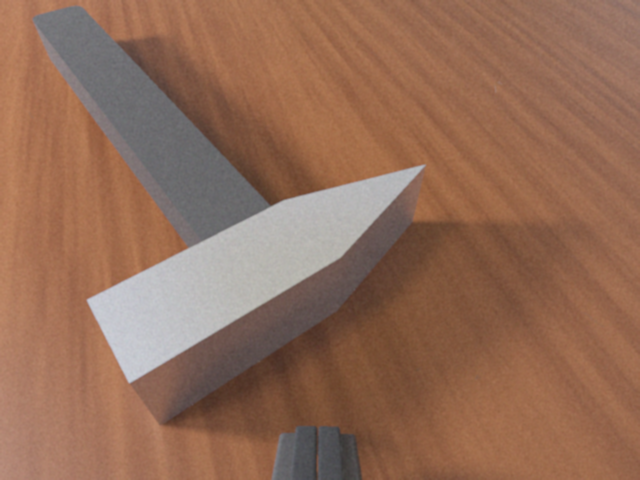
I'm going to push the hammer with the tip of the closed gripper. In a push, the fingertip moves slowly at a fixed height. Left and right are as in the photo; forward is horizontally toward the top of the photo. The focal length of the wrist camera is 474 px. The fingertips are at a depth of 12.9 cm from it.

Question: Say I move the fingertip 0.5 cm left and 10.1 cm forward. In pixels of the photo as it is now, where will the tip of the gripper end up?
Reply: (306, 204)

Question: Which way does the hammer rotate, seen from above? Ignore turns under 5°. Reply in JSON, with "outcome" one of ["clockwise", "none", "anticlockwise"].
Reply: {"outcome": "anticlockwise"}

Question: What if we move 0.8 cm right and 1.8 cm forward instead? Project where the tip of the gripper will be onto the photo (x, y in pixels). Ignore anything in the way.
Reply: (342, 401)
